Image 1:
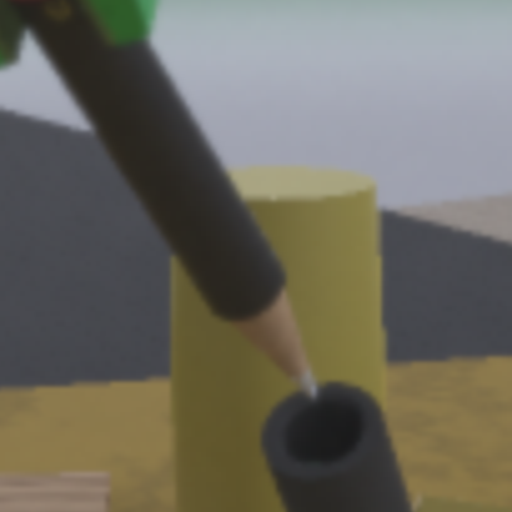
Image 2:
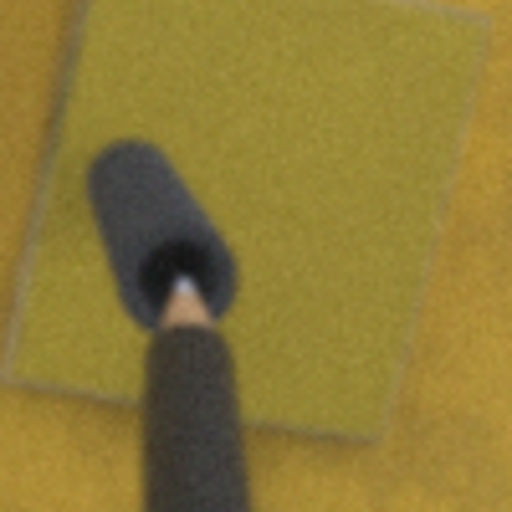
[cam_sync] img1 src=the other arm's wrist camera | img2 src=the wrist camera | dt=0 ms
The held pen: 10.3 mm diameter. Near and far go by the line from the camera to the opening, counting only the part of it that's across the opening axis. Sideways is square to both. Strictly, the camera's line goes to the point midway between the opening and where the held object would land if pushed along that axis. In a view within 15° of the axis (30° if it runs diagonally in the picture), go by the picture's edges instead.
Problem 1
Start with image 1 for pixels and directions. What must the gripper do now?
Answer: Swing the held pen's tail end 8.5° right and 4.5° to the far side, pivoting on its leading end. Shift the held pen 1 mm to the near side. Then push it straight in.
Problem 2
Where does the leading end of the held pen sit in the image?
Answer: (313, 394)
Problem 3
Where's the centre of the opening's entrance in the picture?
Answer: (321, 429)
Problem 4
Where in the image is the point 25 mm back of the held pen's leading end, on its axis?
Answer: (239, 277)
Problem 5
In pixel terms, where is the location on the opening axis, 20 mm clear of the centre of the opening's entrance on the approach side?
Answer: (284, 322)
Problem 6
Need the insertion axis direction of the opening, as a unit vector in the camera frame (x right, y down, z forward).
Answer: [0.27, 0.73, 0.62]
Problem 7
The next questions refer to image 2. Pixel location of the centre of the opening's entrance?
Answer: (178, 280)
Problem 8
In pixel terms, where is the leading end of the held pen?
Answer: (184, 283)
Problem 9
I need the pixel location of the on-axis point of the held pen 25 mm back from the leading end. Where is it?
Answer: (188, 371)
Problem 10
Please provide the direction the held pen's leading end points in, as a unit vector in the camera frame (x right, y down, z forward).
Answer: [0.00, -0.29, 0.96]
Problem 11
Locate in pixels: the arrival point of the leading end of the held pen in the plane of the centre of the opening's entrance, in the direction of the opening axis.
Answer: (178, 272)
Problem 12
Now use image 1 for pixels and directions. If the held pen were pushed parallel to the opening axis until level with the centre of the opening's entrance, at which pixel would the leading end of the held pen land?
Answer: (322, 422)
